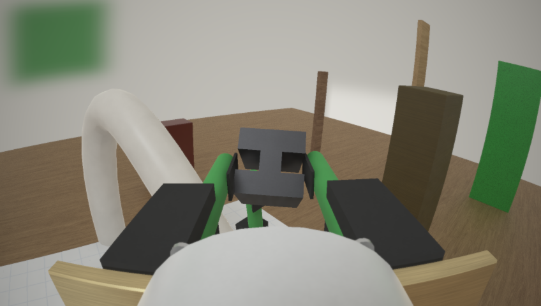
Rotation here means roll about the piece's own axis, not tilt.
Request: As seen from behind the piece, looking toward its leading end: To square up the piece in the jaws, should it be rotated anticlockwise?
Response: yes
